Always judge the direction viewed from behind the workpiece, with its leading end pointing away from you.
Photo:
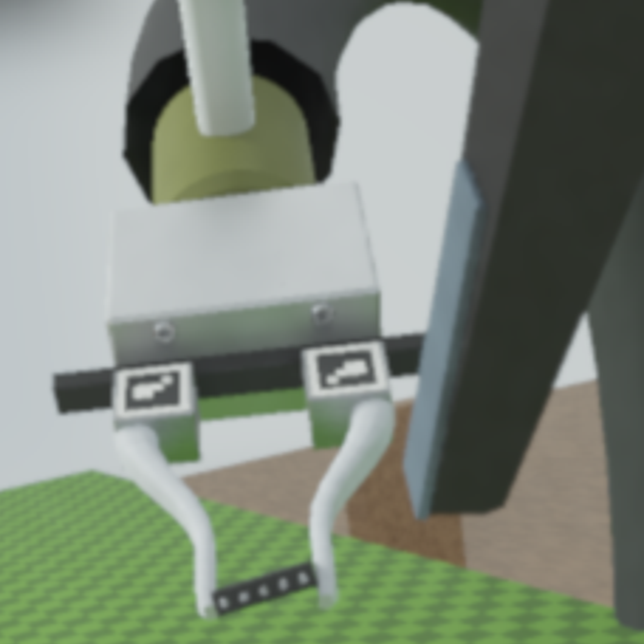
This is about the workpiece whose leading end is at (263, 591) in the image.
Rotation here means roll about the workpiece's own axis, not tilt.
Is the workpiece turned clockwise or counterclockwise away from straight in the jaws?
clockwise
